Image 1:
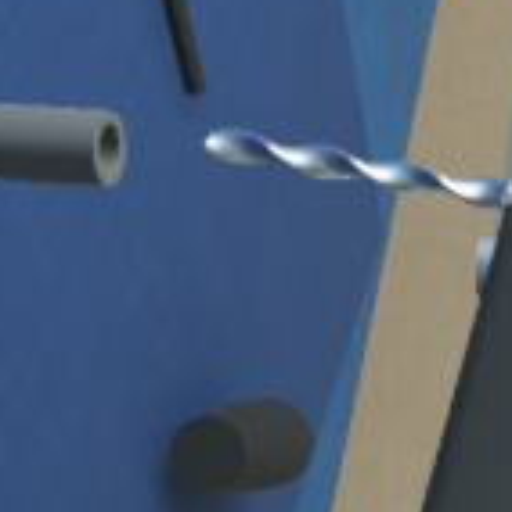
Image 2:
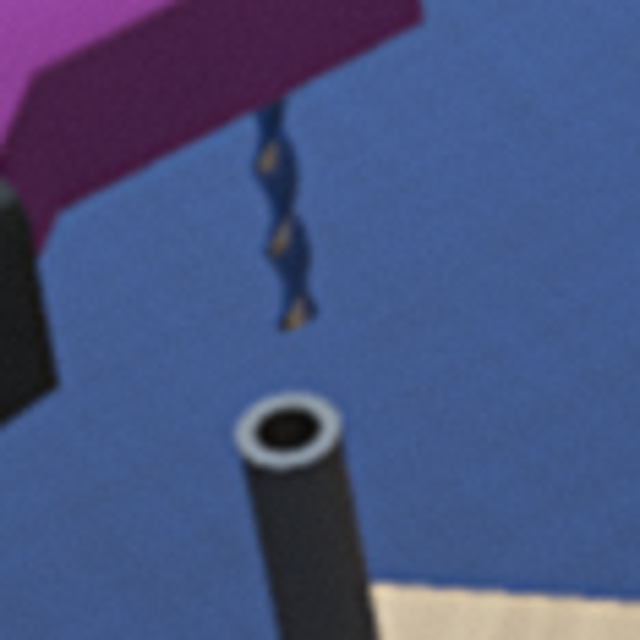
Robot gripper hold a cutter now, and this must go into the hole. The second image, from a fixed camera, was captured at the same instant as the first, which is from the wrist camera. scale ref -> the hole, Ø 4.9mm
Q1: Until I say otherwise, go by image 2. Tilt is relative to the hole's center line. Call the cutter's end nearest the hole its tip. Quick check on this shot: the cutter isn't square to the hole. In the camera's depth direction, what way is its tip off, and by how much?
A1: Away from the camera, 8°

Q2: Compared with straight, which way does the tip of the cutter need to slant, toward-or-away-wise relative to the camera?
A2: Toward the camera

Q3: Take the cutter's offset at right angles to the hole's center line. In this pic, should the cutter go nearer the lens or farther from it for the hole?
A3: Nearer

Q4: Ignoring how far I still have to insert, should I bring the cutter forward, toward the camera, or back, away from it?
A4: I should bring it forward.

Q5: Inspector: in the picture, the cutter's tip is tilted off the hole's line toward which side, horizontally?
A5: Left

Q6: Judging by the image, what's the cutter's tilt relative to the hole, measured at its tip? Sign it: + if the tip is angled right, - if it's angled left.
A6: -2°

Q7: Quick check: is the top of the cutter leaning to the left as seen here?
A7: No.

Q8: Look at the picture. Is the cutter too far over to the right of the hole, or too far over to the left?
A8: right
